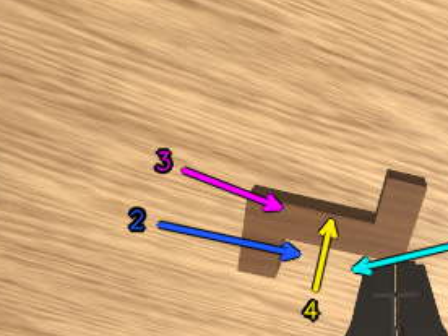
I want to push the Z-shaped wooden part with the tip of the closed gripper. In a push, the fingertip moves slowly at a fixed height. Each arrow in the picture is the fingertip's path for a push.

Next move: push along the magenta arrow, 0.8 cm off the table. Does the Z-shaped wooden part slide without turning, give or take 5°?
Yes
